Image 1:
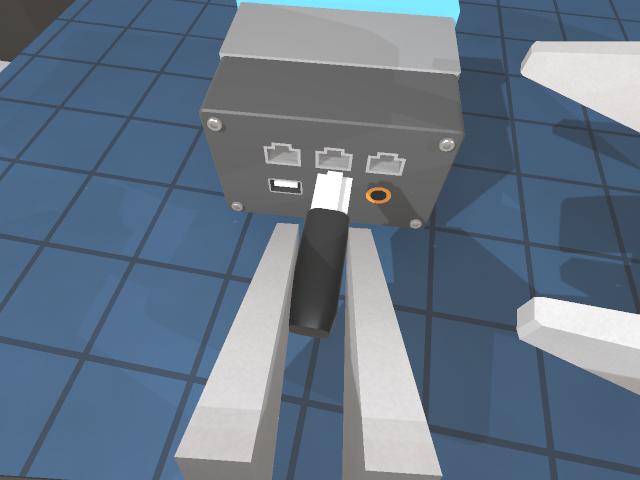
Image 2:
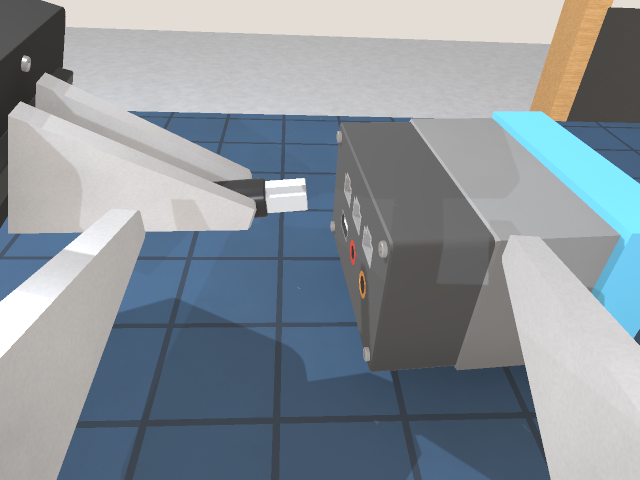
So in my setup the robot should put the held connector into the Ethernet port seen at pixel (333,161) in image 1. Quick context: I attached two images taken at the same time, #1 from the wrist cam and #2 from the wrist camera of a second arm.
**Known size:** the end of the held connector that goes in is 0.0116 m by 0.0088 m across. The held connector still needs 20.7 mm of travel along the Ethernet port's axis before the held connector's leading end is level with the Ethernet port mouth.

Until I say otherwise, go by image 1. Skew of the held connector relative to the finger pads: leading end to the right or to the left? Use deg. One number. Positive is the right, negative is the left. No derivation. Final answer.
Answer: 6
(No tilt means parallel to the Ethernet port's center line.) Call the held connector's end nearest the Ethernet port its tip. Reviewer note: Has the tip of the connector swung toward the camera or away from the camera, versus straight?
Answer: The tip has swung 5° toward the camera.
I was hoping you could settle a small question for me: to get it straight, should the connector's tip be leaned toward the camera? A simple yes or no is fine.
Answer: No
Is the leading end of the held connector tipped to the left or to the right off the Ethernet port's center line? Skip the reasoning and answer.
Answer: Right
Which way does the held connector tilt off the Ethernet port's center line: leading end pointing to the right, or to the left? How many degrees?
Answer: 3° right
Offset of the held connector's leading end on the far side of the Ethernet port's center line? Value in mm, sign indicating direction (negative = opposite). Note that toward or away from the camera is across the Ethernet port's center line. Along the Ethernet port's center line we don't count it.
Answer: -12.0
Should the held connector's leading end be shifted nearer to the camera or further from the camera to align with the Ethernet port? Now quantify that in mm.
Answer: 12.0 mm further
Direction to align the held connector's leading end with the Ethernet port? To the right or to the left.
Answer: Left
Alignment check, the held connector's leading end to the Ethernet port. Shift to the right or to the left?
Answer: Left
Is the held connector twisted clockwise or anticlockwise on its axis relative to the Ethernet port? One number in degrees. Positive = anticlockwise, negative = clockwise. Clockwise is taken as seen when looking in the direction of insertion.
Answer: -1
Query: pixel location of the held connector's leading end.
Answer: (334, 181)
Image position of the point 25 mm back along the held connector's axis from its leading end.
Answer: (323, 246)
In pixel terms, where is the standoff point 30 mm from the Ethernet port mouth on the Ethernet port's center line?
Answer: (325, 223)
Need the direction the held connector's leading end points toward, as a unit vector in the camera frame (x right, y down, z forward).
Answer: [0.16, -0.88, 0.45]
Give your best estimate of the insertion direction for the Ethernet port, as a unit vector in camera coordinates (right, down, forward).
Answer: [0.11, -0.84, 0.53]
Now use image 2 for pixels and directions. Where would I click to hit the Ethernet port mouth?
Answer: (356, 216)
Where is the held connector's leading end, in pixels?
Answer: (306, 194)
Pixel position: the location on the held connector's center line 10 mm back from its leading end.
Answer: (279, 196)
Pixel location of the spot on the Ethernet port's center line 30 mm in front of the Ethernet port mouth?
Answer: (281, 218)
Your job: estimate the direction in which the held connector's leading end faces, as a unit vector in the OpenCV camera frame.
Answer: [1.00, -0.08, 0.04]
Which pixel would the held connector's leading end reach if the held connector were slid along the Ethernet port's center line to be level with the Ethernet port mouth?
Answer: (360, 192)
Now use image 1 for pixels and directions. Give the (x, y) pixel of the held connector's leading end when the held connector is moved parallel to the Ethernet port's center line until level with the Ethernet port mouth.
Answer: (339, 138)
